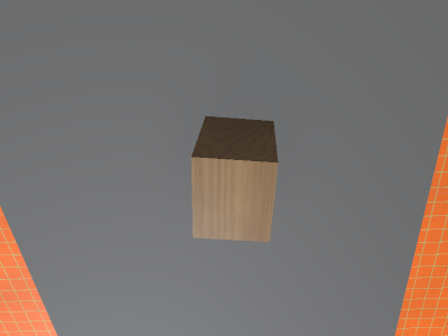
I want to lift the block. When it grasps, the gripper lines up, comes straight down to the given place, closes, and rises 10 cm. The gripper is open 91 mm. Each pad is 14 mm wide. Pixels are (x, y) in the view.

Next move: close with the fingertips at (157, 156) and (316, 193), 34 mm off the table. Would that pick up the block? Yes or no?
Yes
